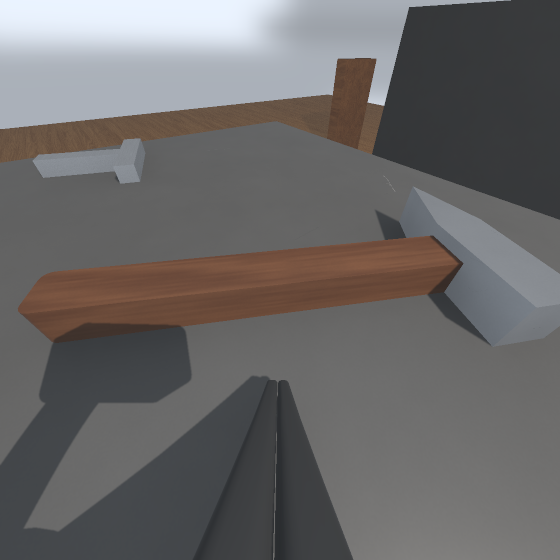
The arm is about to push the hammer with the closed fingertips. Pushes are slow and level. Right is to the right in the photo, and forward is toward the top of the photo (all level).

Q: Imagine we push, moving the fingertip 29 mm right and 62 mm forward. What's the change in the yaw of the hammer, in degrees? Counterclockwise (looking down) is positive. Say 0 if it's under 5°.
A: -14

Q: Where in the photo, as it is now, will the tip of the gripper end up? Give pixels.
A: (333, 275)

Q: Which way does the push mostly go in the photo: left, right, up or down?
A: up

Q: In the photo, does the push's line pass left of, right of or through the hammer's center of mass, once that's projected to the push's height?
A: Left of it
